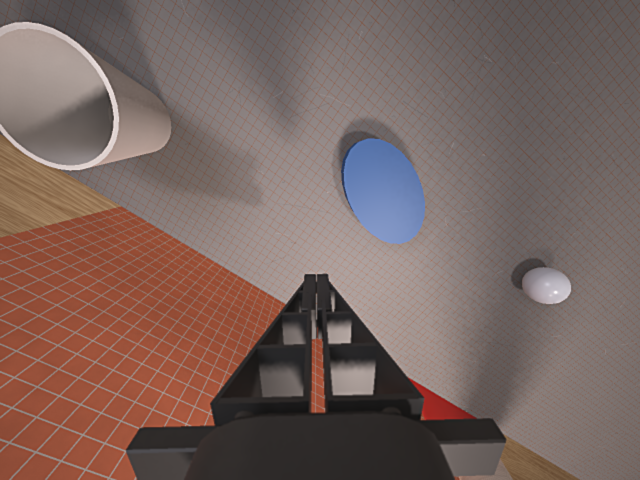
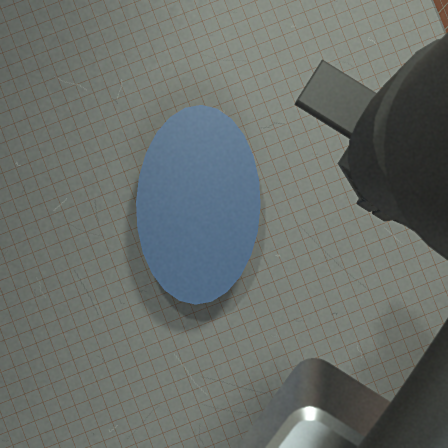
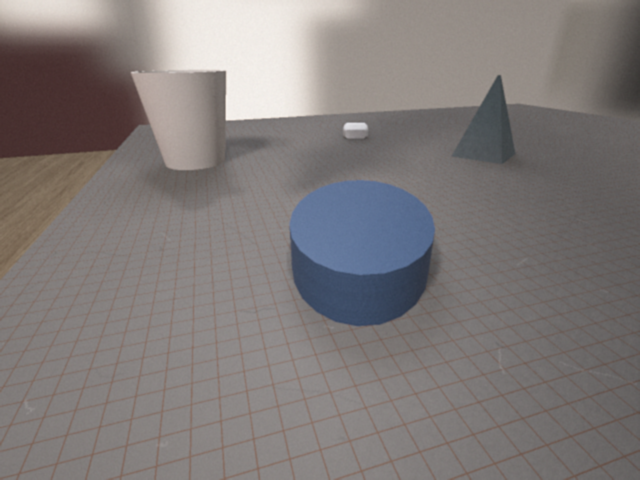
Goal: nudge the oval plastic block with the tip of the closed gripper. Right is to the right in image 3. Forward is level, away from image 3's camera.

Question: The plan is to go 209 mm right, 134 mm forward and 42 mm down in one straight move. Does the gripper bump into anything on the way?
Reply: No
